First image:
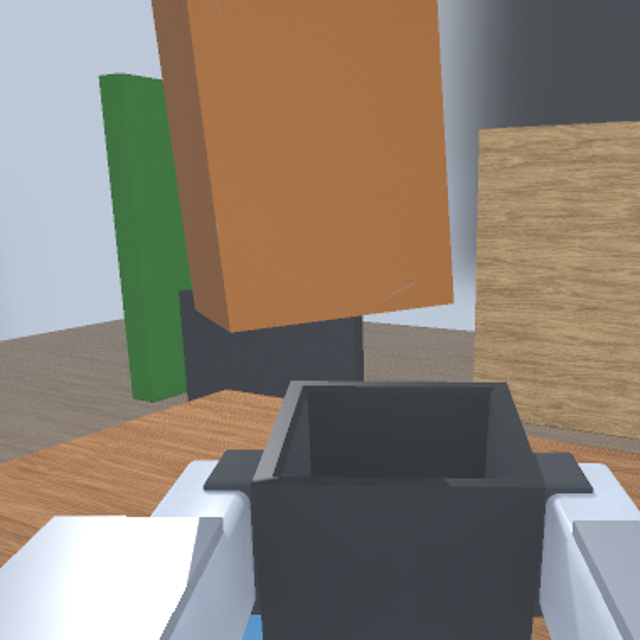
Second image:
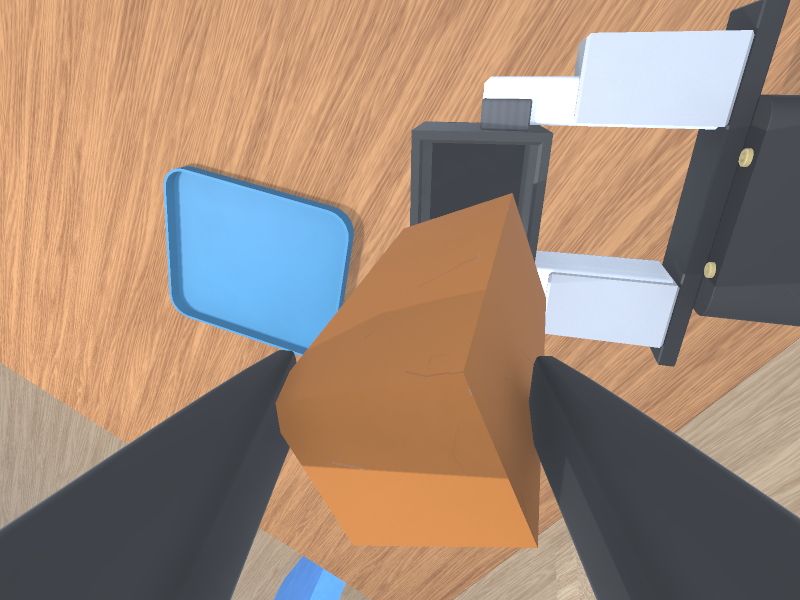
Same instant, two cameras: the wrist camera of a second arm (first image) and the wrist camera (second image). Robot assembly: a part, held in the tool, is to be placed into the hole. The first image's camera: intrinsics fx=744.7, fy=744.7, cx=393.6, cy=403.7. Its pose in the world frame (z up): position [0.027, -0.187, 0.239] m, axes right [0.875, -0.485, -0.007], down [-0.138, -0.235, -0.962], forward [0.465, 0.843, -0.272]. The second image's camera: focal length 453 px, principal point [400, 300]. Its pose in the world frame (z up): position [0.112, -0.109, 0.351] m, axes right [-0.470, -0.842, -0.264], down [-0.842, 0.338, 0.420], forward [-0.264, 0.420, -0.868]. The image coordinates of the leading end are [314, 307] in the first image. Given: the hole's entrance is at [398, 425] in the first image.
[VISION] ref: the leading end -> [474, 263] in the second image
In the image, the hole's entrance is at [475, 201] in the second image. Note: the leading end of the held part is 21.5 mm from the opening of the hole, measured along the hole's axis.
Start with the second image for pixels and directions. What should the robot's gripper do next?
Swing the part's back end 8 degrees right and 4 degrees closer to the camera, pivoting on its leading end. Twist it 23 degrees clockwise, as seen from its back end. Shift the part 14 mm closer to the camera. Then push it straight in.
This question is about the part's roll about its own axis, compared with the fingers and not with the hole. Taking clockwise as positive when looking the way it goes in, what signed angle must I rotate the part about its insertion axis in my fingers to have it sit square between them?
24°
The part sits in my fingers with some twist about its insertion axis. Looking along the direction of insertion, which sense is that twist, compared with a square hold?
Counterclockwise
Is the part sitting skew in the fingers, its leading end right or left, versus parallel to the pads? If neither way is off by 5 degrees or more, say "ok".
Right
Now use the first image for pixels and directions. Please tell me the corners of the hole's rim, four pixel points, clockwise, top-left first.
[307, 387], [490, 388], [516, 475], [279, 473]
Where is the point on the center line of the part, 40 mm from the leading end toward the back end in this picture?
[287, 41]
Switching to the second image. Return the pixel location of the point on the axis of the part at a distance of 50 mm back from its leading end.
[439, 360]
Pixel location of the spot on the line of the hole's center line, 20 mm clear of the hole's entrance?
[475, 216]
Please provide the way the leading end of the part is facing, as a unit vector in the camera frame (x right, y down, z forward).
[0.28, -0.48, 0.83]
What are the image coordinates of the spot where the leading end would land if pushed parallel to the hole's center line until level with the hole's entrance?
[474, 241]
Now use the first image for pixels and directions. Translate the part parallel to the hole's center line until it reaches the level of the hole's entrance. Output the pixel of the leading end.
[319, 426]
